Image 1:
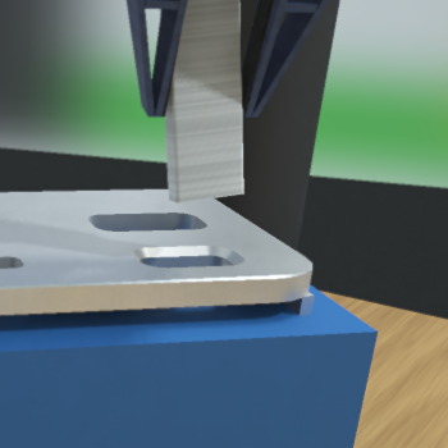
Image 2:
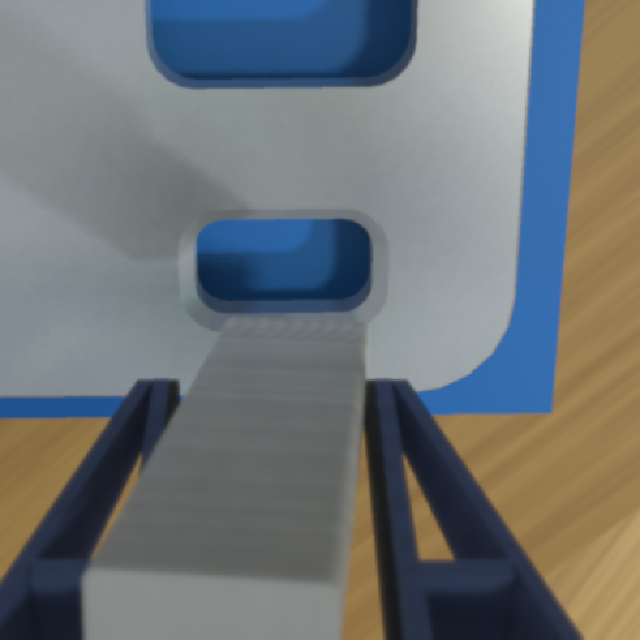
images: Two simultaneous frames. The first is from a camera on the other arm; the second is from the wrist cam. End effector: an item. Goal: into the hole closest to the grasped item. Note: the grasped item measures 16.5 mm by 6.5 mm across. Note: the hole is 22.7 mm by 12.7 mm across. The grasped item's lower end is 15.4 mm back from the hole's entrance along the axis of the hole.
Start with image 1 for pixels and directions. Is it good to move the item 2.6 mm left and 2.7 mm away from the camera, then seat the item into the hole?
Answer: Not yet. Swing the item's tail end 8 degrees right and 3 degrees towards the camera, pivoting on its leading end. Then make that move, and slide it straight in.
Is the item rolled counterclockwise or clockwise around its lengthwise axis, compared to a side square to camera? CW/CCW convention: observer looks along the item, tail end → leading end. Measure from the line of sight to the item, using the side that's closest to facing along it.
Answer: Counterclockwise
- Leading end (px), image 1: (206, 196)
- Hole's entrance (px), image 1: (188, 256)
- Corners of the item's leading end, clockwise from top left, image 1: (167, 199), (234, 190), (245, 193), (176, 203)
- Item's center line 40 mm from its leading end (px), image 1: (199, 9)
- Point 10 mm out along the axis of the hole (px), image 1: (192, 215)
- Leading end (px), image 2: (297, 346)
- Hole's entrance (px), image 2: (283, 271)
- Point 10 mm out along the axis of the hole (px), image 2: (284, 300)
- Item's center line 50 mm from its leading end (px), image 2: (229, 560)
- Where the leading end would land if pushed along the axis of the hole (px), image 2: (294, 297)
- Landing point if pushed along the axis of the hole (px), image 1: (198, 260)
